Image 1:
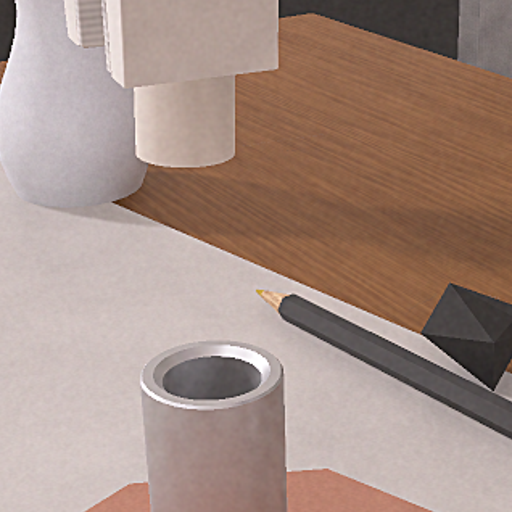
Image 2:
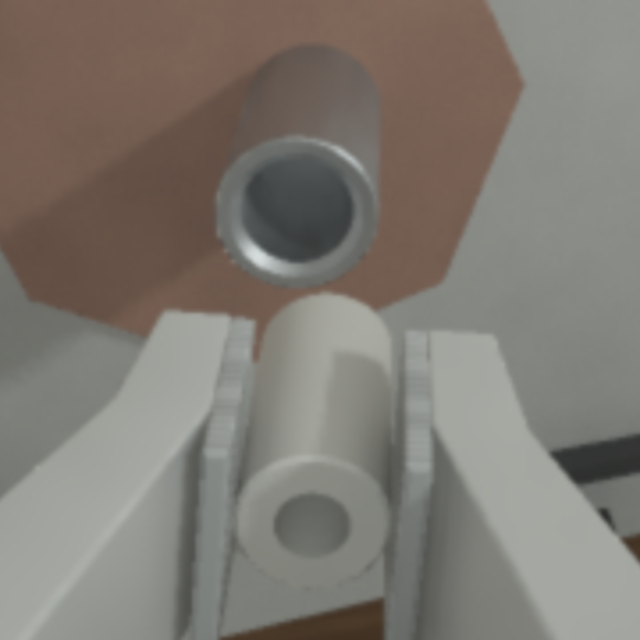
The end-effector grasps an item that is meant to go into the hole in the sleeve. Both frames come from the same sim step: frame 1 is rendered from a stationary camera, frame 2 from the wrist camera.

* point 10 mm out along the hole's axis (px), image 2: x=291, y=249
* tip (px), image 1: x=185, y=152
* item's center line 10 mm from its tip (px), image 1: x=184, y=87
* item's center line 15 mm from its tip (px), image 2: x=319, y=437
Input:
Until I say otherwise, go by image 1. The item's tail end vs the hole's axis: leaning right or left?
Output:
right
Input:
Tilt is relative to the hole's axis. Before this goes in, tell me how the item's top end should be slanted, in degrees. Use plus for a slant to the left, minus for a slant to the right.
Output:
+2.6°
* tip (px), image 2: x=326, y=352
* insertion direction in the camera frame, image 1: [0.03, 0.90, 0.44]
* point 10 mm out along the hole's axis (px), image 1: x=208, y=314
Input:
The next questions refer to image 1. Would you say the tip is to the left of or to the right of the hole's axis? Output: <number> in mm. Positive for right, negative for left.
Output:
-2
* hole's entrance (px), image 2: x=296, y=215
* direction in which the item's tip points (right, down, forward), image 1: [-0.01, 0.91, 0.42]
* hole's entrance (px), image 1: x=211, y=371
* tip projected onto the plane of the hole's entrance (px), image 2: x=338, y=215
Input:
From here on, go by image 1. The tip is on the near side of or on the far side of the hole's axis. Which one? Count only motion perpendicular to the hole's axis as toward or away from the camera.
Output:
far side
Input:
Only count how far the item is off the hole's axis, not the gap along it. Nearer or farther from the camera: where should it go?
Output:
nearer
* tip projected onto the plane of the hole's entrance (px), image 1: x=197, y=356
